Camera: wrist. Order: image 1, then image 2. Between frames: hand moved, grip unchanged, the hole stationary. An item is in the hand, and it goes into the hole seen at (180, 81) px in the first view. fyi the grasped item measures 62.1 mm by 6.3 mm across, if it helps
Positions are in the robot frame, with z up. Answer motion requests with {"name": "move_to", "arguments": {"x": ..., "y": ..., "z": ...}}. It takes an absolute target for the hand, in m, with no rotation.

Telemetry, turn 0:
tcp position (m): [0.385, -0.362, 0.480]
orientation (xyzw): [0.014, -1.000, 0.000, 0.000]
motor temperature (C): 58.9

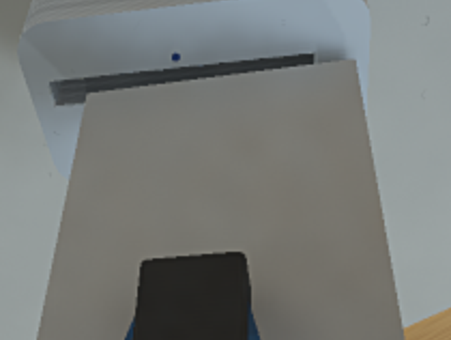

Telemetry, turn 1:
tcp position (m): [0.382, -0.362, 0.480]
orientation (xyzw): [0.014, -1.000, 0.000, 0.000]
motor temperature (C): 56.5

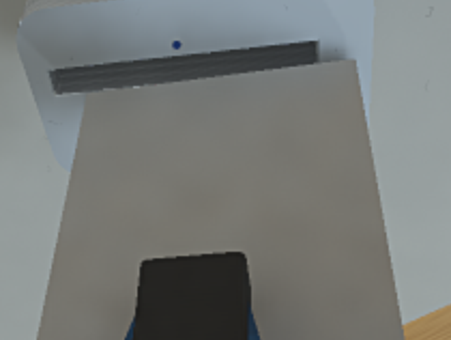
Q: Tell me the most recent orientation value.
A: [0.014, -1.000, 0.000, 0.000]
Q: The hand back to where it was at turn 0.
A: {"name": "move_to", "arguments": {"x": 0.385, "y": -0.362, "z": 0.480}}
